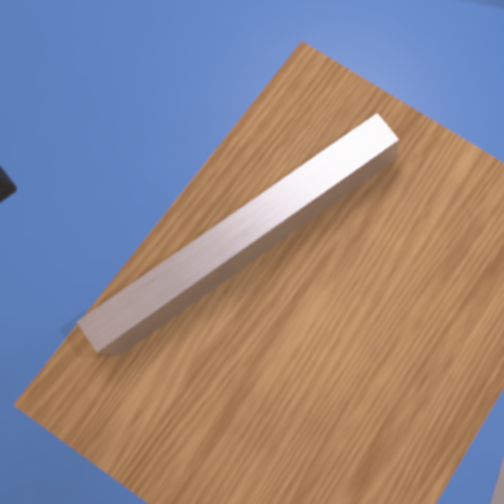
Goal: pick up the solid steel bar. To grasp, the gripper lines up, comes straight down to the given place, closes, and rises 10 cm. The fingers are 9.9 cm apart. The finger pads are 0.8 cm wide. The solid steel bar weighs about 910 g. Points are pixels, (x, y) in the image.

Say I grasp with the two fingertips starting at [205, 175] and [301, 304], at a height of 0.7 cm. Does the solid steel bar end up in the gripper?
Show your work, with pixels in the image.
Way in: clear.
The fingers overlap it by 2.2 cm from their tips.
Width at the pads: 1.9 cm
Once gripped, the pads press on it head-on.
Weight: about 910 g
Center of mass: [250, 233], 0.1 cm horizontally from the middle of where it's gripped
The pads can hold that.
Answer: Yes
